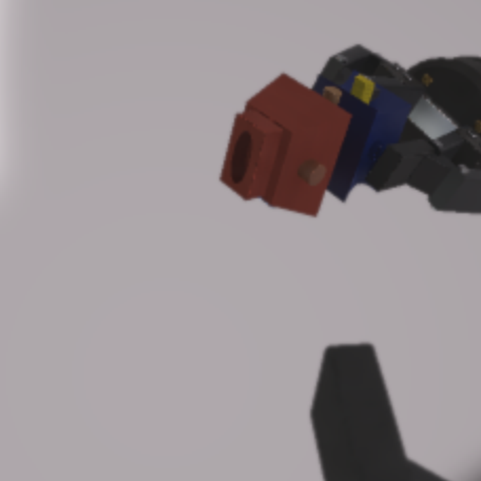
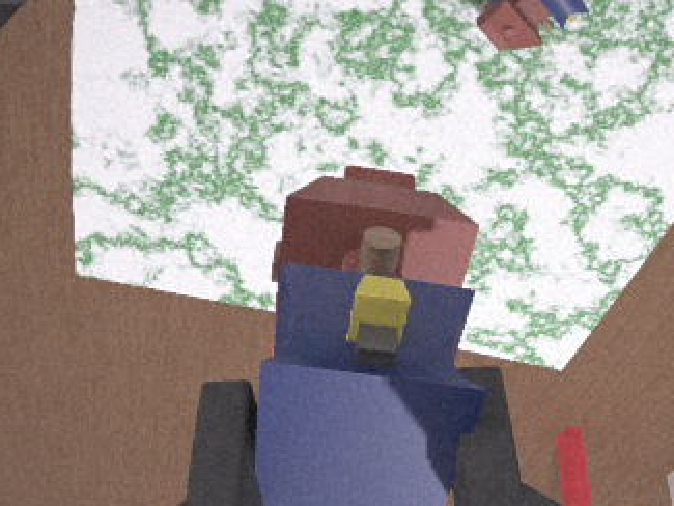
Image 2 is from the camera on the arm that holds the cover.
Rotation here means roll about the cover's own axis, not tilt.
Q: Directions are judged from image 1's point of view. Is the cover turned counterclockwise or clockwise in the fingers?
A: Counterclockwise
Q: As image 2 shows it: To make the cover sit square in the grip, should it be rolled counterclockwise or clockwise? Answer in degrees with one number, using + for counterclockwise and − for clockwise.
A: 12
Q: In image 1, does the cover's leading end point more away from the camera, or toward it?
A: Toward
